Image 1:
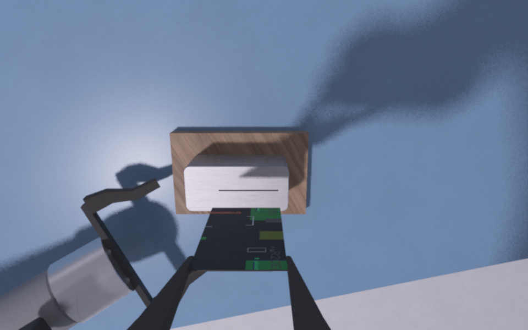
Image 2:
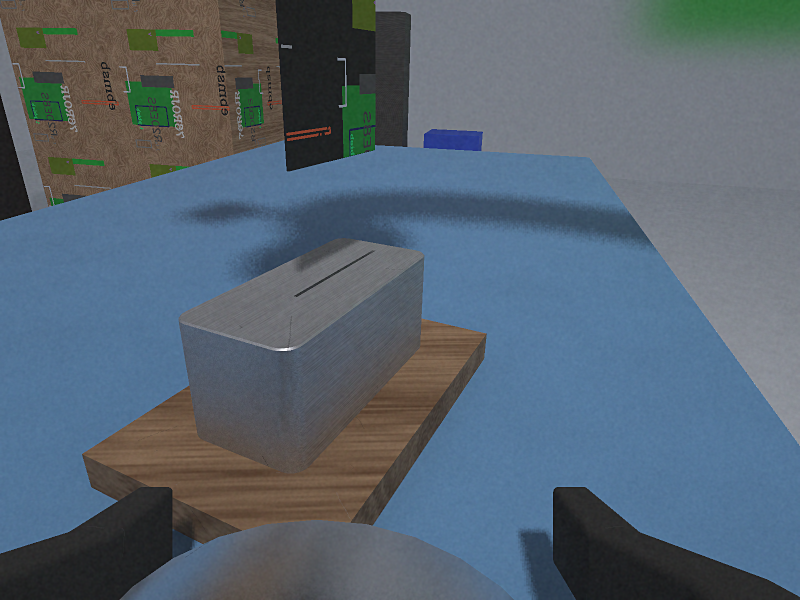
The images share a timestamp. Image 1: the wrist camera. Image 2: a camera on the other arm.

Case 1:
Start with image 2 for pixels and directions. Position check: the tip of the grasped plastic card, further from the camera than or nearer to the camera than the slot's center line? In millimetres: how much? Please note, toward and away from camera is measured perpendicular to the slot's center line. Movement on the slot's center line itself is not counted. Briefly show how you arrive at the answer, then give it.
Image 2: tip at [336, 159], slot at [339, 270]
Image 1: tip at [246, 208], slot at [248, 190]
Let g be the gap along the axis, d the offset away from image 2's camera, and s the offset to the right in image 2
s ≈ 0.0 mm
In image 2 it looks 37.9 mm out along the axis: 0.93 g + 0.36 d = 37.9
In image 1 it looks 0.0 mm across the axis (right is positive): 0.76 d + 0.65 s = 0.0
Solving: g = 40.8 mm, d = 0.0 mm
Answer: 0.0 mm
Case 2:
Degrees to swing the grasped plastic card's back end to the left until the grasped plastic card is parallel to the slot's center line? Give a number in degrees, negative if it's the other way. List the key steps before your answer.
Tip at [336, 159]
30 mm back along its center line: [333, 63]
If it were straight, that would be at [334, 63]
The difference has a component of 0.2 px to the left
At about 3.17 px/mm, that's 0.2 / 3.17 = 0.1 mm
Its back end leans asin(0.1 / 30) = 0° that way
Answer: 0
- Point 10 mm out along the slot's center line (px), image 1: [247, 194]
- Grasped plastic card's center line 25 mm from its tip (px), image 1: [244, 221]
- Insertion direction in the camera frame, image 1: [0.00, -0.27, 0.96]
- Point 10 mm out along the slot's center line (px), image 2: [338, 245]
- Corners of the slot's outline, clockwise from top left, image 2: [295, 295], [371, 250], [374, 251], [298, 296]
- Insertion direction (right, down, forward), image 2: [-0.03, 0.91, 0.41]
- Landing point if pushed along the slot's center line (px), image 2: [339, 270]
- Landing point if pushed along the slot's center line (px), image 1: [248, 190]
